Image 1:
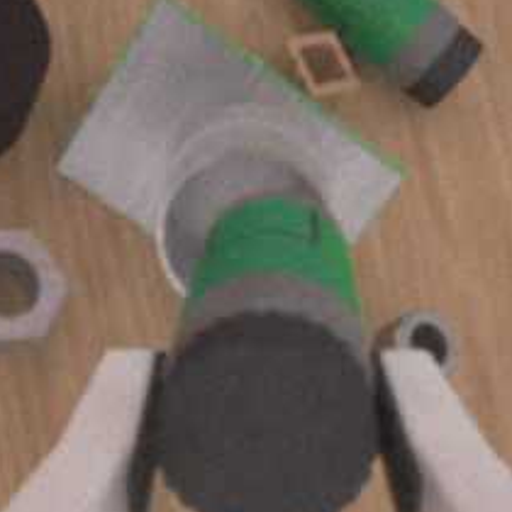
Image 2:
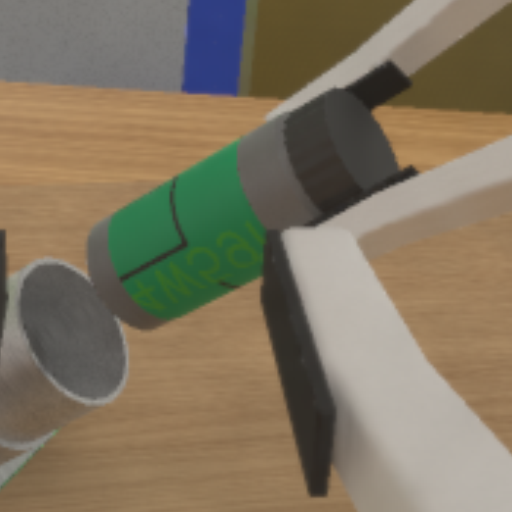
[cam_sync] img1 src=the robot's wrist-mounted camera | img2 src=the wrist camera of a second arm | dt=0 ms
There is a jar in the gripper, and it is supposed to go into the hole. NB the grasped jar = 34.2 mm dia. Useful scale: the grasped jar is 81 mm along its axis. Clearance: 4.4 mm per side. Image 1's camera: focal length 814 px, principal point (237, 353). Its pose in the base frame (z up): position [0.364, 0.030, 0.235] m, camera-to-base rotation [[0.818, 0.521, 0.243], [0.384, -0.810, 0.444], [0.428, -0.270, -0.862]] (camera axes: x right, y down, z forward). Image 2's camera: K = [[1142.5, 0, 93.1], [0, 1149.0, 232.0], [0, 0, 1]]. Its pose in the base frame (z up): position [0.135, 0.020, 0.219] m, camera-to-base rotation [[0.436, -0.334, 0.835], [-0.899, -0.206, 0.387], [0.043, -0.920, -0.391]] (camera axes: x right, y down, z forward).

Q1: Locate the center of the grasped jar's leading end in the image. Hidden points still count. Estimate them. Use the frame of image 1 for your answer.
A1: (274, 259)

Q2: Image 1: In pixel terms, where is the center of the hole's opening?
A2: (246, 238)

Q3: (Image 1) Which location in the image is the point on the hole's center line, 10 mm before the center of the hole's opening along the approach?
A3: (246, 251)

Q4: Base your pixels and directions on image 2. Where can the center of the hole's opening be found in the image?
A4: (74, 329)

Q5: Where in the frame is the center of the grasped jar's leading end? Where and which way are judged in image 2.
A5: (124, 276)

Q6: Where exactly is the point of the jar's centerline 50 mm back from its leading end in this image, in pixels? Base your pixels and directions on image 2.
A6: (263, 201)

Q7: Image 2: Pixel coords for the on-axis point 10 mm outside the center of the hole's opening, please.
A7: (98, 315)

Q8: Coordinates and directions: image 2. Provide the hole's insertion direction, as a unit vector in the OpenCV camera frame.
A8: [-0.71, 0.45, 0.55]

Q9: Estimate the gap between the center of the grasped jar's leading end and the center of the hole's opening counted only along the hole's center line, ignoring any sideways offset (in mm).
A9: 21.8 mm

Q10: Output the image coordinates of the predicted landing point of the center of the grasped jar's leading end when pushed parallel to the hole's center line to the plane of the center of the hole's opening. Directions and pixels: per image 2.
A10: (70, 308)

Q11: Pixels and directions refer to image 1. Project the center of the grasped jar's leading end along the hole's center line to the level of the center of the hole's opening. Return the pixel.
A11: (272, 231)

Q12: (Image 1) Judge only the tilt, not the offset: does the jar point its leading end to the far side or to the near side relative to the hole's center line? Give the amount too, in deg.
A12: Far side, 0.3°

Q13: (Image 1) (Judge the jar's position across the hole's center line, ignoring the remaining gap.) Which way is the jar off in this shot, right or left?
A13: It's off to the right.

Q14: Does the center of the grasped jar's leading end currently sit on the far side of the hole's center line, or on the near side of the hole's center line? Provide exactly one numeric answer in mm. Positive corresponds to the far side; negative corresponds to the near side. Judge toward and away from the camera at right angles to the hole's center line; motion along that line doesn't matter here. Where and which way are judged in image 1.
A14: -1.6

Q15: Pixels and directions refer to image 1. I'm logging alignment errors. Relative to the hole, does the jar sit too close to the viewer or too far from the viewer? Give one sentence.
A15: It sits too close to the viewer.

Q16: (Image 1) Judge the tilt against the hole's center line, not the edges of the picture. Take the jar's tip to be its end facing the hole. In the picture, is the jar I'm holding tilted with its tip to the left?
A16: No

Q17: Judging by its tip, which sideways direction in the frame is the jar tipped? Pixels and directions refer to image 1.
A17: Right
